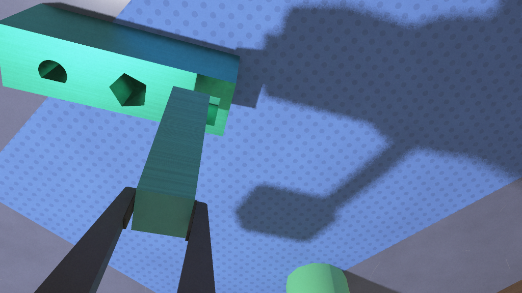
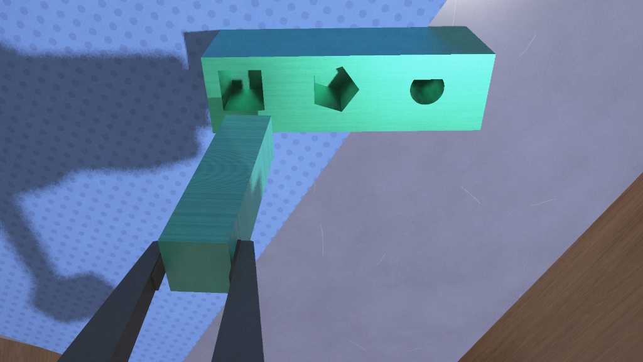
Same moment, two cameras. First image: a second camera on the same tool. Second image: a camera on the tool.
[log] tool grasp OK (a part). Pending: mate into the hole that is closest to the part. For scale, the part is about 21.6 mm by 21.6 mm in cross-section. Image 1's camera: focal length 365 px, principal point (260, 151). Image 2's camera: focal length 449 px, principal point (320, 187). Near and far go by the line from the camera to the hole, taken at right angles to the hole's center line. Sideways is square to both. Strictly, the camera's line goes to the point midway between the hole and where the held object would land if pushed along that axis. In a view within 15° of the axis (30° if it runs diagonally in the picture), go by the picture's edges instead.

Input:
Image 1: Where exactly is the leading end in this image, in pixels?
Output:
(188, 106)

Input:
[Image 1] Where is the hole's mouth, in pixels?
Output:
(201, 108)

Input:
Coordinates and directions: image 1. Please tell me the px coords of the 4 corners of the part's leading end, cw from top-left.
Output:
(173, 85), (210, 94), (203, 125), (167, 117)

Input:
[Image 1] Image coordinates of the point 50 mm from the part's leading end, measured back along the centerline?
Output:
(177, 154)

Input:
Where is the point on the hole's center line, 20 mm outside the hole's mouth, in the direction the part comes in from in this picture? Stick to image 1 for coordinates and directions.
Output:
(197, 123)

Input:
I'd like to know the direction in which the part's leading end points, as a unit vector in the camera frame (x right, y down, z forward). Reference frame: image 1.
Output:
[-0.05, -0.56, 0.83]

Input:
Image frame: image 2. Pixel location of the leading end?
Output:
(250, 135)

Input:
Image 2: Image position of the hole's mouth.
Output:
(241, 91)

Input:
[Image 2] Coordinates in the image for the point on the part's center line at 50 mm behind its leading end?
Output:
(227, 193)

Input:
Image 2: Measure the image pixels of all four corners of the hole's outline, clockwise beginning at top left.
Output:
(217, 70), (261, 70), (264, 110), (223, 110)

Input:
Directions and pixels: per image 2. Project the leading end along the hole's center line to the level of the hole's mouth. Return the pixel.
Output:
(256, 114)

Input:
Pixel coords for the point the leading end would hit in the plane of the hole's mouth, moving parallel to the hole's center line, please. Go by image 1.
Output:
(195, 89)

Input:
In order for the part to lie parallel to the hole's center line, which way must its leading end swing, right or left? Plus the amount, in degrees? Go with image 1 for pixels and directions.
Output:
right, 3 degrees

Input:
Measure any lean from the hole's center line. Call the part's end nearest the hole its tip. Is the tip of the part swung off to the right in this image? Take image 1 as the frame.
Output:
No.

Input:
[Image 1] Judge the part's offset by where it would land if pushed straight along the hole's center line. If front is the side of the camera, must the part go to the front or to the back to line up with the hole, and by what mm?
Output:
To the back, 12.2 mm.

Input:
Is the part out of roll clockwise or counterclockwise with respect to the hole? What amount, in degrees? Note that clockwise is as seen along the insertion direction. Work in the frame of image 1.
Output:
clockwise, 1 degree

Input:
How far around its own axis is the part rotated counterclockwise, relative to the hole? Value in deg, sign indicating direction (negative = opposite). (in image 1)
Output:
-1

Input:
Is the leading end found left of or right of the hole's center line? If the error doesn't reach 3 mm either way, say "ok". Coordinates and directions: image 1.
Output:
left

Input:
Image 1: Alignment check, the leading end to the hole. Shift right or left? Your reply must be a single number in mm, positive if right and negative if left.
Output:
7.9
